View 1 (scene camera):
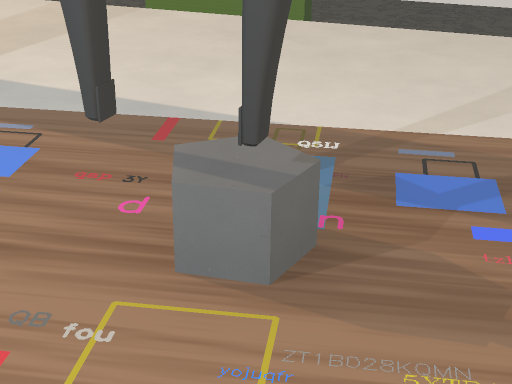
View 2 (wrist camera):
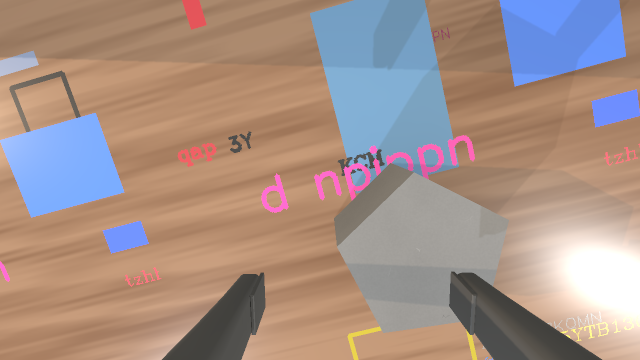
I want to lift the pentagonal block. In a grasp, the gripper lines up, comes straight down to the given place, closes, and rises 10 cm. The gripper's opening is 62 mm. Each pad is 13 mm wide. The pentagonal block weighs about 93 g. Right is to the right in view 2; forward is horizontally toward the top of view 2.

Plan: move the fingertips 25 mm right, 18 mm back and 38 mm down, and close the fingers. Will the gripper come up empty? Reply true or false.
false

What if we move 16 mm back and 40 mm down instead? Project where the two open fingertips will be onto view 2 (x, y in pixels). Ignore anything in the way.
(282, 278) and (413, 277)

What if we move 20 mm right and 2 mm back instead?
(323, 295) and (508, 294)

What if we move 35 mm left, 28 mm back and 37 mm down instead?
(208, 305) and (339, 305)

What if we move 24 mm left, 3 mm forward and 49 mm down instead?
(235, 235) and (360, 234)
